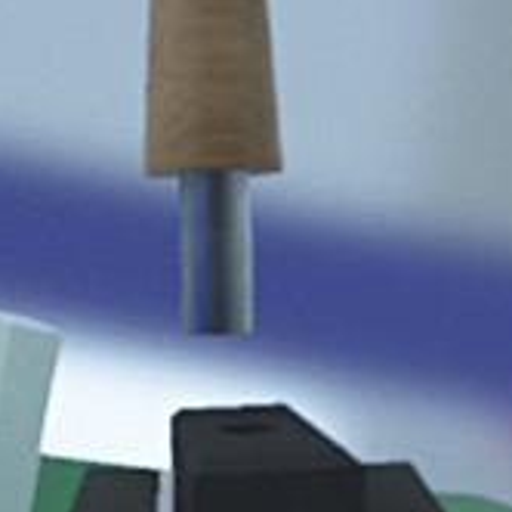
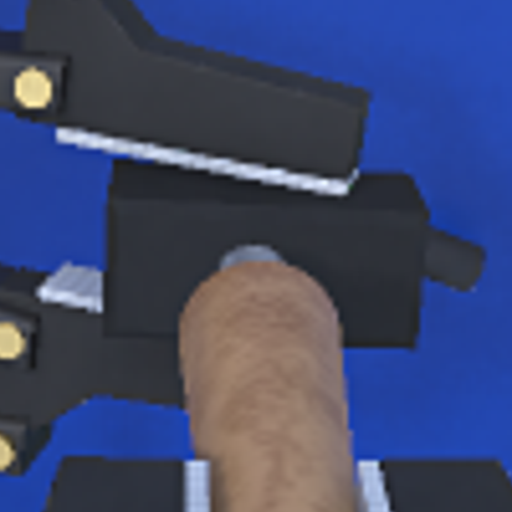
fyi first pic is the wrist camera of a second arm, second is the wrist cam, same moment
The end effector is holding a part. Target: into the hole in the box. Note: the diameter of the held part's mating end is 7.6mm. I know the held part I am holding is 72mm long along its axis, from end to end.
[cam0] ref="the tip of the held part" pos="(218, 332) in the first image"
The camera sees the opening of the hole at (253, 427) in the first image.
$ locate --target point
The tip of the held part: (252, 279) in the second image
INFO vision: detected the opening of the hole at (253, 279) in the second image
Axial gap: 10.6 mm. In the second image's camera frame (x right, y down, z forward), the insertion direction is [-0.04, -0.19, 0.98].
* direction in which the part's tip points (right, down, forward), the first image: [0.03, 1.00, -0.03]

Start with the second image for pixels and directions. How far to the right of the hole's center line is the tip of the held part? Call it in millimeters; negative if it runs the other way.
0
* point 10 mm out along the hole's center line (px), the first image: (251, 336)
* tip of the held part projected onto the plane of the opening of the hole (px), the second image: (249, 248)

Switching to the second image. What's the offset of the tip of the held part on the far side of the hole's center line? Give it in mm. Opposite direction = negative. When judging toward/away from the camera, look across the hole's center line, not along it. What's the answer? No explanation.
-4

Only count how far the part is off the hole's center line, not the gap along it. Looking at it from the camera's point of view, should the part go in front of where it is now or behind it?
behind
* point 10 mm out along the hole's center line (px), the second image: (256, 310)
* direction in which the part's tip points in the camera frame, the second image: [-0.04, -0.19, 0.98]
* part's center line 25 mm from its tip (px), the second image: (262, 367)
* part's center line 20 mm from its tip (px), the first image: (212, 146)
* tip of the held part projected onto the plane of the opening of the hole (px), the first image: (221, 429)
